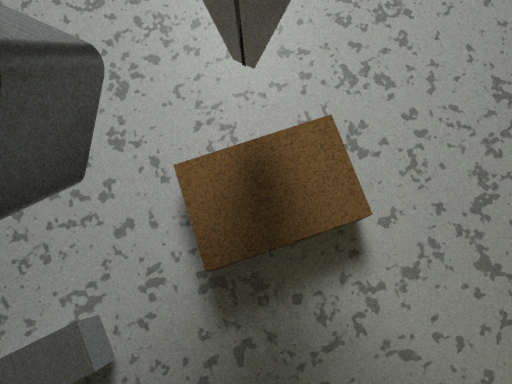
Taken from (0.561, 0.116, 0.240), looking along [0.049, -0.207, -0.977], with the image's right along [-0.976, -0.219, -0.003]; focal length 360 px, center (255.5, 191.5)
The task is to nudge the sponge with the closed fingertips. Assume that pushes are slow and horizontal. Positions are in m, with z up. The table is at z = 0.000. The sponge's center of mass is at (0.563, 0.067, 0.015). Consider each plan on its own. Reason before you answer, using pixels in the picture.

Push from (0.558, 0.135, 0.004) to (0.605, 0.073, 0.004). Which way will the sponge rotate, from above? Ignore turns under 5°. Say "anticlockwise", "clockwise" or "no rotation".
Center of mass: (270, 194)
Path: (254, 301) to (207, 191)
Looking along the push, its line passes 0.037 m left of the center of mass.
Pushing on the left turns it clockwise.
Answer: clockwise

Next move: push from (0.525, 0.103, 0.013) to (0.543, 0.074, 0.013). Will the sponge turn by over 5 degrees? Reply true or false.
Center of mass: (270, 194)
Path: (318, 262) to (298, 210)
Looking along the push, its line passes 0.014 m right of the center of mass.
Pushing on the right turns it counterclockwise.
Answer: true

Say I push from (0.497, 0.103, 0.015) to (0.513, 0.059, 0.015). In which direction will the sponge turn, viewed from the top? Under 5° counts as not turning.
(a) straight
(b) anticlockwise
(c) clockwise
Center of mass: (270, 194)
Path: (363, 273) to (350, 198)
Looking along the push, its line passes 0.050 m right of the center of mass.
Pushing on the right turns it counterclockwise.
Answer: b

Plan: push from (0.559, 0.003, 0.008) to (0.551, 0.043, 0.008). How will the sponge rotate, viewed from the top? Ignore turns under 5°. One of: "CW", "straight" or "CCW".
Center of mass: (270, 194)
Path: (294, 109) to (295, 165)
Looking along the push, its line passes 0.017 m left of the center of mass.
Pushing on the left turns it clockwise.
Answer: CW

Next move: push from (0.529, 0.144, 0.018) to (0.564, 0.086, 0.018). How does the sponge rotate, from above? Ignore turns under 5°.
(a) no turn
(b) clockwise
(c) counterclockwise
Center of mass: (270, 194)
Path: (299, 331) to (262, 221)
Looking along the push, its line passes 0.011 m left of the center of mass.
Pushing on the left turns it clockwise.
Answer: b
